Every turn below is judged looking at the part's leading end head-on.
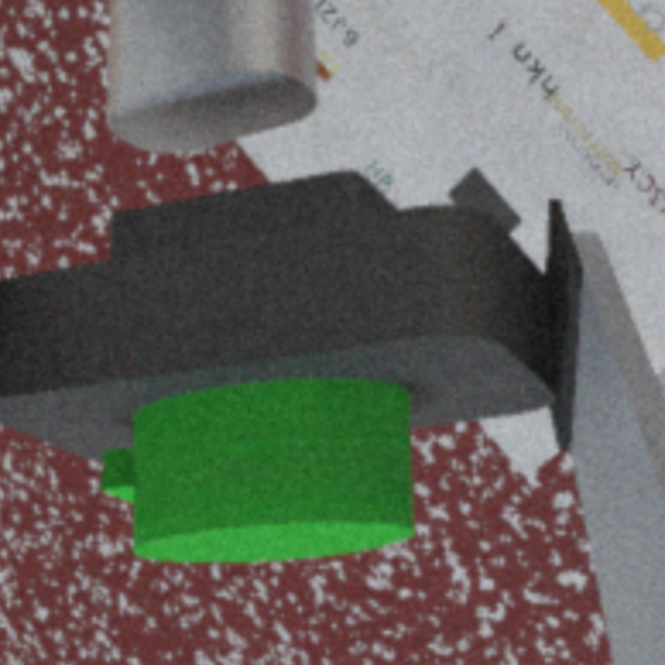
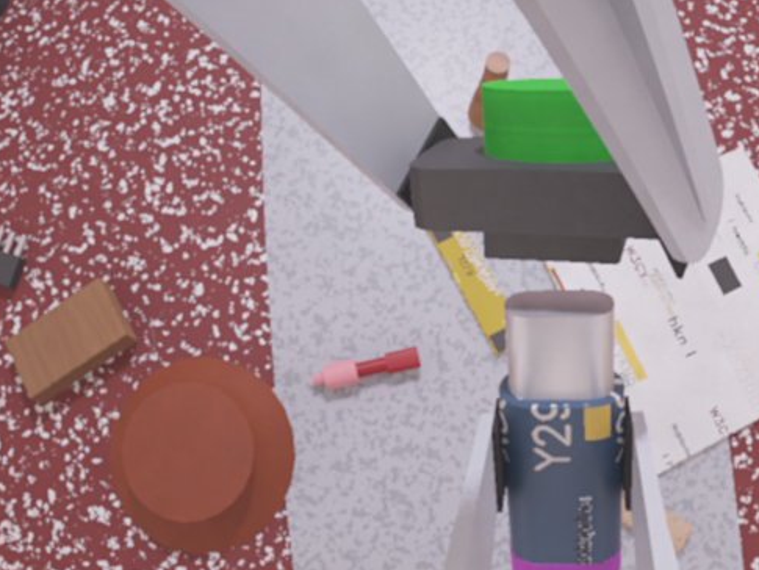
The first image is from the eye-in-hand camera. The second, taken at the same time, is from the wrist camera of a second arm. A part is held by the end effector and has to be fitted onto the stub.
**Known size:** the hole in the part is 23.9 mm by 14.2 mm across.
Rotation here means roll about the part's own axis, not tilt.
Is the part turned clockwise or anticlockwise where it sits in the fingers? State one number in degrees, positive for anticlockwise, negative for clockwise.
-22
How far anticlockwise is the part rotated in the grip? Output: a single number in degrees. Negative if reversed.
-22
